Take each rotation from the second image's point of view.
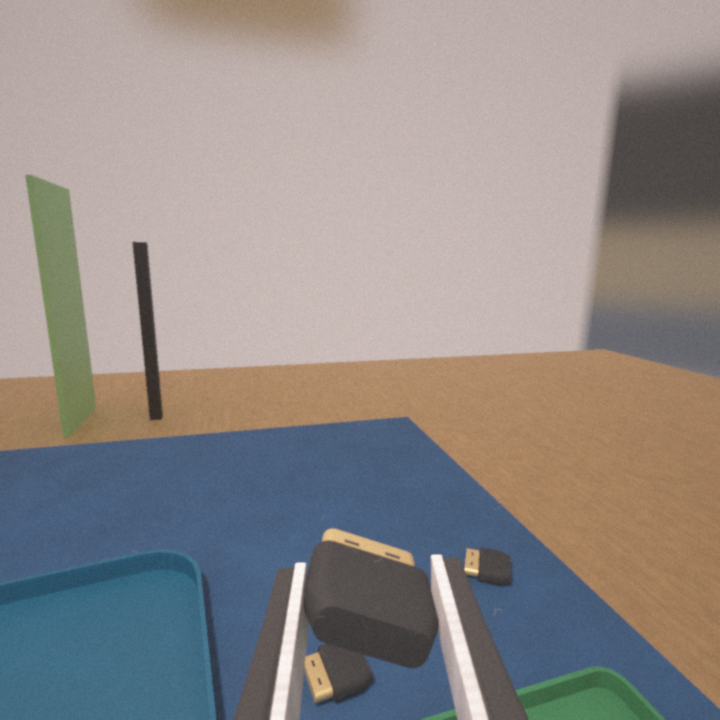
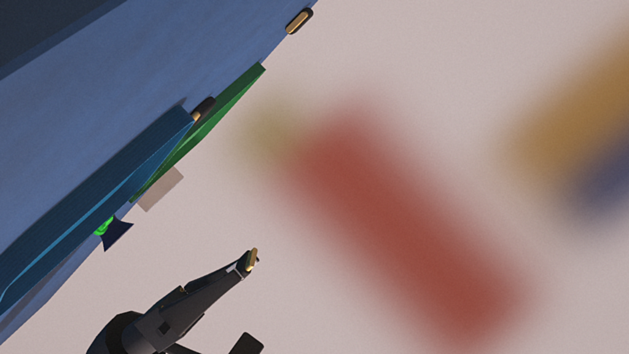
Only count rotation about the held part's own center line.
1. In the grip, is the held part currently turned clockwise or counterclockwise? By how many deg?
counterclockwise, 22°
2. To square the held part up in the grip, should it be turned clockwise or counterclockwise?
clockwise
